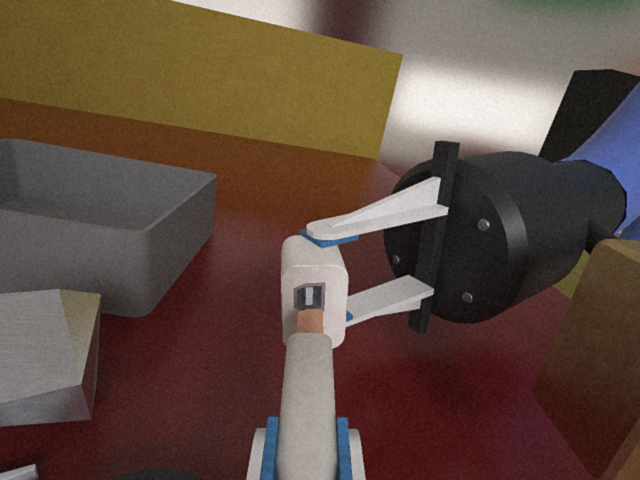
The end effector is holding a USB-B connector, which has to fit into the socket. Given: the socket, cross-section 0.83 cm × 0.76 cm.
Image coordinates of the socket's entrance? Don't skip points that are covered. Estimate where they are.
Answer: (309, 297)

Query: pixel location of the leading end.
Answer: (310, 318)

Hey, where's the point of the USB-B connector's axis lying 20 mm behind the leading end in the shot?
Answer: (308, 375)

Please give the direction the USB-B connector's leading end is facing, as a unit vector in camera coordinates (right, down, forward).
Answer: [-0.01, -0.51, 0.86]

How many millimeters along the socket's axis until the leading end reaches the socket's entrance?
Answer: 6.3 mm

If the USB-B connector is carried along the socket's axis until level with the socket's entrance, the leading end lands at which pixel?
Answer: (308, 306)

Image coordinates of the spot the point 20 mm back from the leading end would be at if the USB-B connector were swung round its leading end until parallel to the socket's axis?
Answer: (315, 366)

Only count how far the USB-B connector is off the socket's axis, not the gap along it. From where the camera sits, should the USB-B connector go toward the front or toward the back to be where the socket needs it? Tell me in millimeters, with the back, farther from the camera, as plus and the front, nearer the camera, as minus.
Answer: -3.4 mm

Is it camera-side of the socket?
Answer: No.

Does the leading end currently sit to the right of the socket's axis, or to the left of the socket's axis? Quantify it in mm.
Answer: 0.5 mm left

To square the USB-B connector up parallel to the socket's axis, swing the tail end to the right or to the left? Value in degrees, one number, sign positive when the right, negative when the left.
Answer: +6

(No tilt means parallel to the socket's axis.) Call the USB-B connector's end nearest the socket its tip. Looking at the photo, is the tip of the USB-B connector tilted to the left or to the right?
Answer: To the right.

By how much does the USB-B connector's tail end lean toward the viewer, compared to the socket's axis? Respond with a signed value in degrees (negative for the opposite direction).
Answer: -8

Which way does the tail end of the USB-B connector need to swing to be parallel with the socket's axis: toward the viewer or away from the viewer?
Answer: Toward
